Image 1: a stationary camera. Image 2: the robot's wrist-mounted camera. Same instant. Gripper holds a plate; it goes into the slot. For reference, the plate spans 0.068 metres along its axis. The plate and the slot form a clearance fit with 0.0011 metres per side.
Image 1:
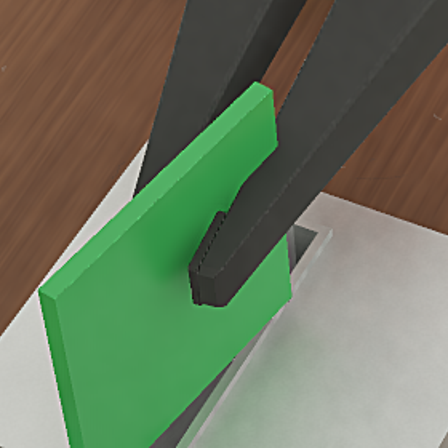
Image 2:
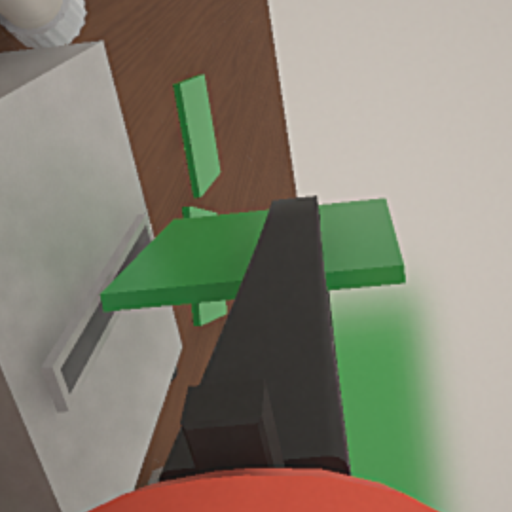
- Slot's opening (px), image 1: [233, 335]
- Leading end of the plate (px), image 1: [189, 392]
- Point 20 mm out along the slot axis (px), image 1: [226, 279]
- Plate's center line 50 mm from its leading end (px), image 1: [167, 244]
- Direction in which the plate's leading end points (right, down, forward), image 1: [-0.06, 0.70, 0.71]
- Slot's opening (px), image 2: [114, 294]
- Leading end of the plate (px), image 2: [143, 257]
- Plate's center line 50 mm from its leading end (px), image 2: [325, 239]
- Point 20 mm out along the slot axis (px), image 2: [194, 286]
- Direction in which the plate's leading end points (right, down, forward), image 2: [-0.99, 0.10, 0.06]
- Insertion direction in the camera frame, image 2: [-0.99, 0.10, 0.06]
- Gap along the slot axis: 2.4 mm
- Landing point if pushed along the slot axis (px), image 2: [135, 258]
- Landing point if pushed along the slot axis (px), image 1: [190, 399]

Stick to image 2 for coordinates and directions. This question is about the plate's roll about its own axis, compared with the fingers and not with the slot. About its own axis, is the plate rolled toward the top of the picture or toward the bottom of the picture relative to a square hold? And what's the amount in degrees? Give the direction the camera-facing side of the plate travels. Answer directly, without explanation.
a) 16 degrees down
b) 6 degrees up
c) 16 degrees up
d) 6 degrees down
c

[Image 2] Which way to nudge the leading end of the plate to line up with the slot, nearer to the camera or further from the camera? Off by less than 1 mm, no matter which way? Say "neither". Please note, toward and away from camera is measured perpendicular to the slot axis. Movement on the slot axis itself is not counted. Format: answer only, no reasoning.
Nearer

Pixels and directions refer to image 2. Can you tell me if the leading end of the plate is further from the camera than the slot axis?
Yes

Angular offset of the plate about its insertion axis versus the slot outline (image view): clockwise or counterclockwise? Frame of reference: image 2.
clockwise

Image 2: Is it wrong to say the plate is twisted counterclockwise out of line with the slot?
Yes

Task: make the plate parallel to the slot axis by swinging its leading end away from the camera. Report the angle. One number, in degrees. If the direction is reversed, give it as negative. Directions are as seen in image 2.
0

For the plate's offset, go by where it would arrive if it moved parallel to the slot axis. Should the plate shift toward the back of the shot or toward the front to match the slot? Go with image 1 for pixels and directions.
Toward the back

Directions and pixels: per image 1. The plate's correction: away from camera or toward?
Away from the camera.
